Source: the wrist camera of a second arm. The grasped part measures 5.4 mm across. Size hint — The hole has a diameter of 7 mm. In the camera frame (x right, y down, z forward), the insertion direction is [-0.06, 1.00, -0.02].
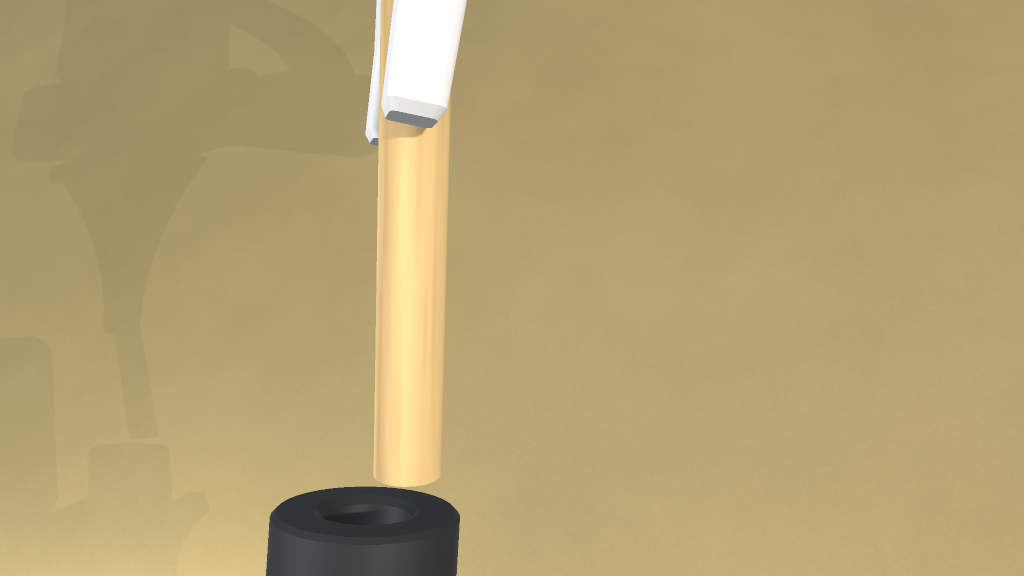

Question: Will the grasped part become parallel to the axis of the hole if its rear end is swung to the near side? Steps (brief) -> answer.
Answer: If it were straight, the grasped part would be seen about 77° from end-on
It's seen about 70° from end-on
Its rear end leans 77 - 70 = 7° to the near side, so its tip points to the far side
Answer: No

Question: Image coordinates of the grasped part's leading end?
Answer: x=407, y=474

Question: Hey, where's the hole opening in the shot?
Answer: x=367, y=508

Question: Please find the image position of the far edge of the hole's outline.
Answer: x=369, y=497

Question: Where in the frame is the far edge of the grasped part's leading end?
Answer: x=407, y=462

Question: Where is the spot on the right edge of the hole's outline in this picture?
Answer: x=412, y=509

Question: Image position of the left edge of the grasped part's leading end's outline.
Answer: x=373, y=474

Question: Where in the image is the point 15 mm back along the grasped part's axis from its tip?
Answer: x=411, y=287

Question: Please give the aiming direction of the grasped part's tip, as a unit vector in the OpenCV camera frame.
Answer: [-0.03, 0.99, 0.11]

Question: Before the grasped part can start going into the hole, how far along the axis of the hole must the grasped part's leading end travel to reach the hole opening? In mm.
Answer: 2.7 mm

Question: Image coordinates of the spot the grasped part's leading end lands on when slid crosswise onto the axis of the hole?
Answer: x=369, y=474

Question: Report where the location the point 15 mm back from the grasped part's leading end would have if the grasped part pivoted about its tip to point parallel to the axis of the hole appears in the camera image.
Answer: x=418, y=287

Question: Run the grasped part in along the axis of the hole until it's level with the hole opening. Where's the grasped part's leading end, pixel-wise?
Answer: x=405, y=508
